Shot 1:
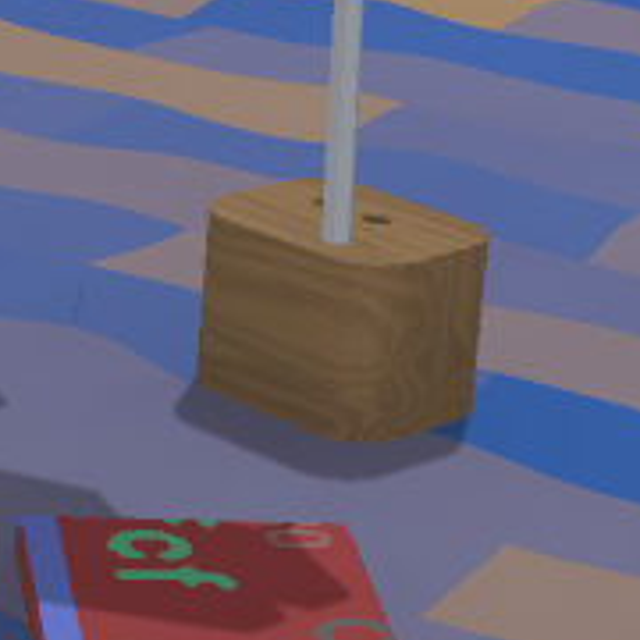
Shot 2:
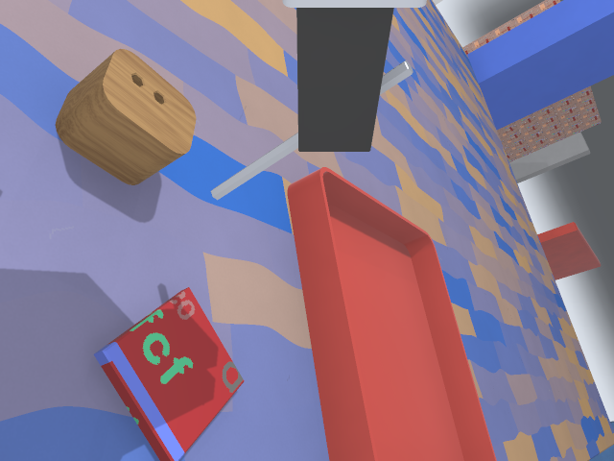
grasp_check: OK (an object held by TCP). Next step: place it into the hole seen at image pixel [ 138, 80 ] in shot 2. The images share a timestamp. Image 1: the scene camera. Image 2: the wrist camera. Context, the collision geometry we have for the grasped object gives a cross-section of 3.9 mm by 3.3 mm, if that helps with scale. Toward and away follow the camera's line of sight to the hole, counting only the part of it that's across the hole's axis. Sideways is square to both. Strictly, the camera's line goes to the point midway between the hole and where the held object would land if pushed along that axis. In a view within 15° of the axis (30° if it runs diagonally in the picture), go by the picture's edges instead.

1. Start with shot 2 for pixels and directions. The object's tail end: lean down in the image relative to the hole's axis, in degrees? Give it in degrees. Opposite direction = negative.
-3
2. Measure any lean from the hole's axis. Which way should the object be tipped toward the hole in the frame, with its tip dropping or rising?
rising
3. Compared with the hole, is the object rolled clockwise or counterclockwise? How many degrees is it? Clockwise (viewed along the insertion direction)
Hard to tell from this view: probably between 17 degrees clockwise and 14 degrees counterclockwise. I'd look again from closer, or from another side.
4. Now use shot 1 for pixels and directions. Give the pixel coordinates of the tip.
(336, 241)
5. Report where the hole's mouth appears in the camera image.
(328, 201)
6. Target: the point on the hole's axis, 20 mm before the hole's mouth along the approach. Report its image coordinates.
(340, 59)
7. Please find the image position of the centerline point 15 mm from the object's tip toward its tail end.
(342, 124)
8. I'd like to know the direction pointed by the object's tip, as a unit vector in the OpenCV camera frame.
[0.00, 0.96, 0.28]
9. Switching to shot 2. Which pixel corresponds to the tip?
(215, 194)
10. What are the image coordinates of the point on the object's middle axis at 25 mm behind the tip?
(274, 155)
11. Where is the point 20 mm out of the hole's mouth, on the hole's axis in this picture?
(181, 45)
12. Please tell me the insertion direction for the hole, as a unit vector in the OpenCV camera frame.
[-0.80, 0.37, 0.48]
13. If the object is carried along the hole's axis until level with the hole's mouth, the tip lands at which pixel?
(195, 205)
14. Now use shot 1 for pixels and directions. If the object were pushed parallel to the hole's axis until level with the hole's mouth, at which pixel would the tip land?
(330, 307)
